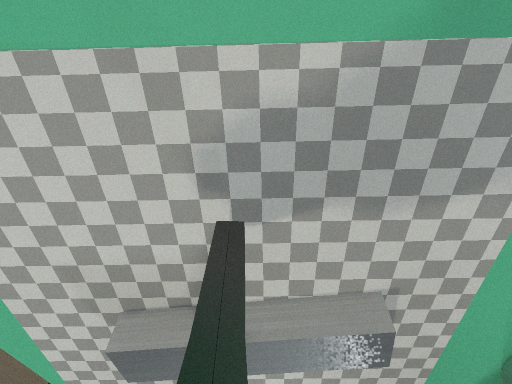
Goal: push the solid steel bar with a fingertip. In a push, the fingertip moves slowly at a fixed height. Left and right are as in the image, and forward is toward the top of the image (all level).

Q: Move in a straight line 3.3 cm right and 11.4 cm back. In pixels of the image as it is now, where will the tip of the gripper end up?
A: (292, 369)

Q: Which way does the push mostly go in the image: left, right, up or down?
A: down

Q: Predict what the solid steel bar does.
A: It slides, and turns clockwise by about 40° (seen from above).
